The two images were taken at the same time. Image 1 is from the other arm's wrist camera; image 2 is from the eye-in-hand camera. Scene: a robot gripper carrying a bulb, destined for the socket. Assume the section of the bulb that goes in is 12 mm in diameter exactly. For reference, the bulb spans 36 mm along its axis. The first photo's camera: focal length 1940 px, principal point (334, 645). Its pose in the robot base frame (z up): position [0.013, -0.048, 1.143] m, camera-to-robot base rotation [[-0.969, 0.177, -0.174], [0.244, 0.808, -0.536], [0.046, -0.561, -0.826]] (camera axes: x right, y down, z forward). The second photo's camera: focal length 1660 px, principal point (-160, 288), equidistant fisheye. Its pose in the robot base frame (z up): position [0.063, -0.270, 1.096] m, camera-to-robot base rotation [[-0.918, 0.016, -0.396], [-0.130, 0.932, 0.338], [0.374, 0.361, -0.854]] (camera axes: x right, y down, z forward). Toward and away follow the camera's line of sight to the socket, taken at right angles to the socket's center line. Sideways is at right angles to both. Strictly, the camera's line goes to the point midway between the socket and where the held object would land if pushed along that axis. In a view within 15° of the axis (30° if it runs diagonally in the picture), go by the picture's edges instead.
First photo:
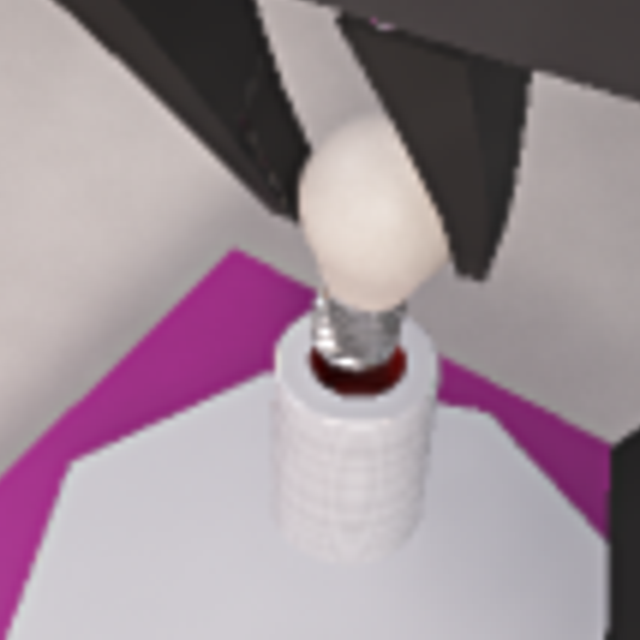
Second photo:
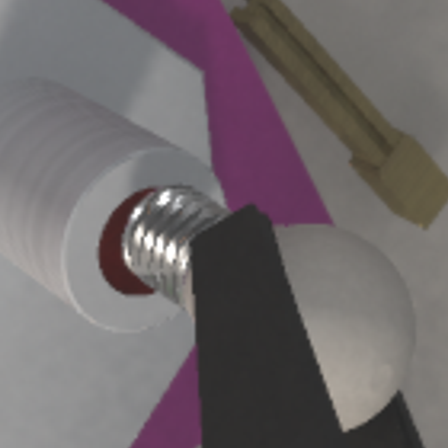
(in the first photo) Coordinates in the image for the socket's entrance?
(357, 361)
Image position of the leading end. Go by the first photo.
(353, 336)
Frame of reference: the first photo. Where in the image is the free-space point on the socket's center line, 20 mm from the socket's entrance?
(366, 252)
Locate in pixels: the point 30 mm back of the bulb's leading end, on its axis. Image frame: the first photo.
(392, 173)
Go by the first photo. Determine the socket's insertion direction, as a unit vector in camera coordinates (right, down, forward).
[-0.05, 0.56, 0.83]
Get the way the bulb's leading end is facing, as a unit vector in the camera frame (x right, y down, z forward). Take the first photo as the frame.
[-0.15, 0.52, 0.84]
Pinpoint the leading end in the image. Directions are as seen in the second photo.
(162, 230)
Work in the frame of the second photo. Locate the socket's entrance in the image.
(148, 242)
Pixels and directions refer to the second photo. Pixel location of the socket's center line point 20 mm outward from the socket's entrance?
(249, 307)
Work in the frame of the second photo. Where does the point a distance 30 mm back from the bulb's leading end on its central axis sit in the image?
(340, 350)
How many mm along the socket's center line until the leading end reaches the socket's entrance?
2.5 mm
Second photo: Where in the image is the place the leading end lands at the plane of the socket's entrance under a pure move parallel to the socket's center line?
(150, 222)
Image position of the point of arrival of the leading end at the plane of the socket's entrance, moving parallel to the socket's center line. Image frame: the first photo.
(352, 349)
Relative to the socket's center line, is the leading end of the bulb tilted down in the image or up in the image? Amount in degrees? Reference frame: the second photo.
up, 1 degree
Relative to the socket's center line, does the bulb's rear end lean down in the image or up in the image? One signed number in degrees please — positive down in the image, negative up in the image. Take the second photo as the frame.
1
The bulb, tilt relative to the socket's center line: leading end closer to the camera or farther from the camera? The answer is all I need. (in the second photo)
closer
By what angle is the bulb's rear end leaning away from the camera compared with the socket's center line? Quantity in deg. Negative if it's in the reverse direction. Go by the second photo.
6
